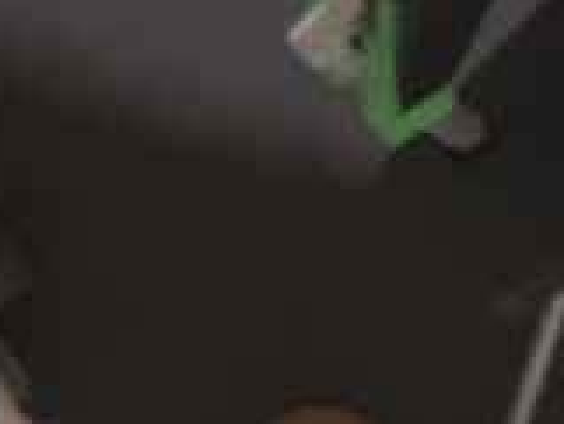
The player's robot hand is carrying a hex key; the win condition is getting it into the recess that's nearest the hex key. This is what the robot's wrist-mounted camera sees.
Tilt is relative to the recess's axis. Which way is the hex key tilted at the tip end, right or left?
Right
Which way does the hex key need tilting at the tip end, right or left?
Left
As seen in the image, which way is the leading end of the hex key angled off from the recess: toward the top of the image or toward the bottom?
bottom
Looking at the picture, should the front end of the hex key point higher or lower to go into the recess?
higher
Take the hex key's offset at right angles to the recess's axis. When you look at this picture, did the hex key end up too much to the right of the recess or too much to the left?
right
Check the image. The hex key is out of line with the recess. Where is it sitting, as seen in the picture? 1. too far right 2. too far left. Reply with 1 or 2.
1
